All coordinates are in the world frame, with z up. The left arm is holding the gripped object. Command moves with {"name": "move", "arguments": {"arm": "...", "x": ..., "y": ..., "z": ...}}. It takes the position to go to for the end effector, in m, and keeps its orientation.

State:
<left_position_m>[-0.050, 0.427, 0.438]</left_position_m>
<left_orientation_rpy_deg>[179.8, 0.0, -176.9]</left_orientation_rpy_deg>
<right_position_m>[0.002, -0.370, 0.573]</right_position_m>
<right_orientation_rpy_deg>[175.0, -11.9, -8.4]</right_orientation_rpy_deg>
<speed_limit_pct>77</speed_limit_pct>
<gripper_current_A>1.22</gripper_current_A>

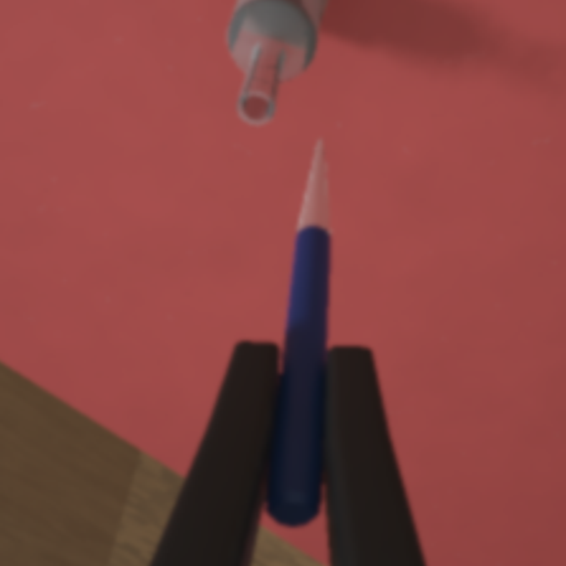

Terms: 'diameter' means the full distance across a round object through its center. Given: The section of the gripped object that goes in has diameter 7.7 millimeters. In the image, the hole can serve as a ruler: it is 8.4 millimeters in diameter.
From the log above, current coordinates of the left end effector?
[-0.050, 0.427, 0.438]

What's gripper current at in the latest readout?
1.22 A
